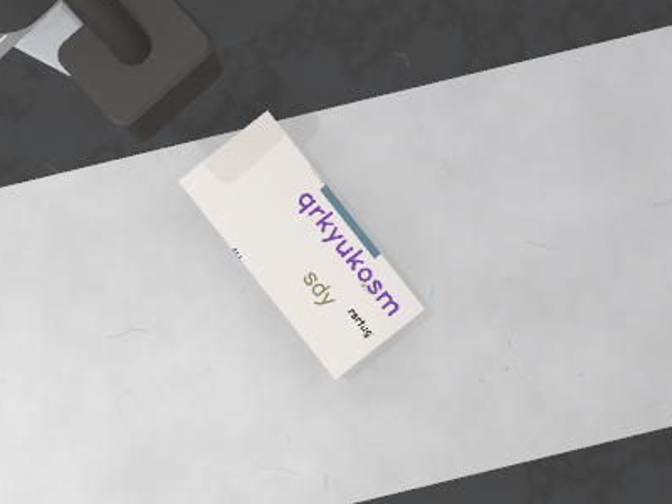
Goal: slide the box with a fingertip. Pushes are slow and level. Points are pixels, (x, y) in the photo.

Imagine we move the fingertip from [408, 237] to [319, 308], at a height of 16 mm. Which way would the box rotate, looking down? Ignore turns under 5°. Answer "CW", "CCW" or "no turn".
CW
